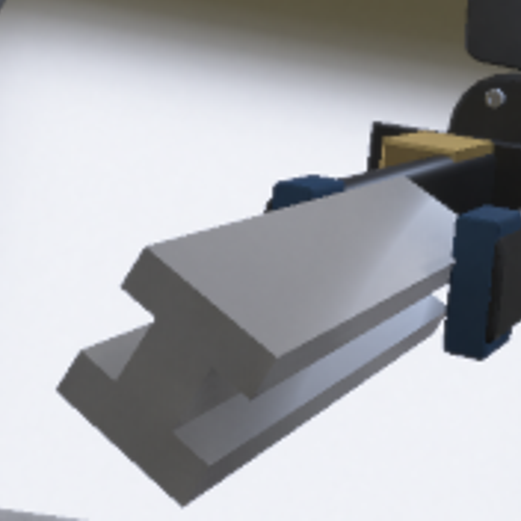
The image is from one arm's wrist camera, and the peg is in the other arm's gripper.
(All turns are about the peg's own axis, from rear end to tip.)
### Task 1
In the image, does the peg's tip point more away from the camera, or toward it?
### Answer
toward
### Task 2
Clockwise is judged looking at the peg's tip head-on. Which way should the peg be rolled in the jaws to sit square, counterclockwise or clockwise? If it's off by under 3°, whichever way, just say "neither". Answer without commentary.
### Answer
counterclockwise
